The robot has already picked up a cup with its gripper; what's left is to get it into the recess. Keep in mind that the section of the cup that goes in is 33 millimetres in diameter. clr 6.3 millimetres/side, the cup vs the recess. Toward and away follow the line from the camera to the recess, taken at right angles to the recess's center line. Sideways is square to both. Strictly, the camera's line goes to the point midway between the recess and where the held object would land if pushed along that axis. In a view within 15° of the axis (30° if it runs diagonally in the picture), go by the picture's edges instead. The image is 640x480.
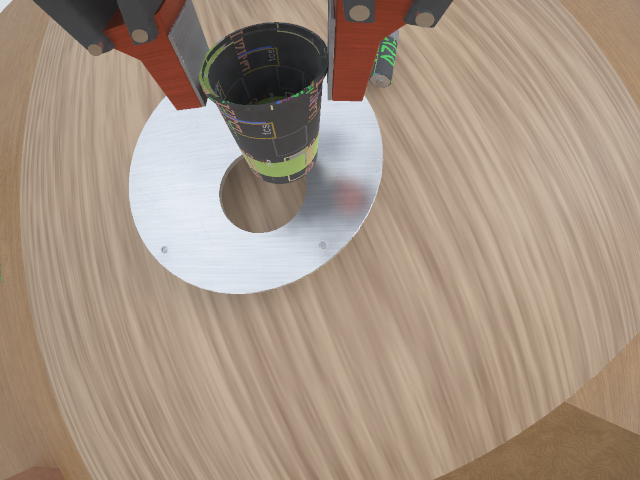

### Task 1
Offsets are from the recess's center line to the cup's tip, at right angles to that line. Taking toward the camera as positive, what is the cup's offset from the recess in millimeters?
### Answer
-4.5 mm
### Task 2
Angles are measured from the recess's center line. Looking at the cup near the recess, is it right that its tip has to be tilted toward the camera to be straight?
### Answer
No
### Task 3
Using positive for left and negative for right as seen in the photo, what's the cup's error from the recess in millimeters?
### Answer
-17.4 mm
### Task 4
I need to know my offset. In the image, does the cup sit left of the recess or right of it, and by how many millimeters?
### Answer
Right of it, 17.4 mm
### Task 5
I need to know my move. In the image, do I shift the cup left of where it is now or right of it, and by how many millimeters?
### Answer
Left of it, 17.4 mm
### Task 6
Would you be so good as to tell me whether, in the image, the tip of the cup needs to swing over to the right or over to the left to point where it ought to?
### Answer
It needs to swing 6° over to the right.
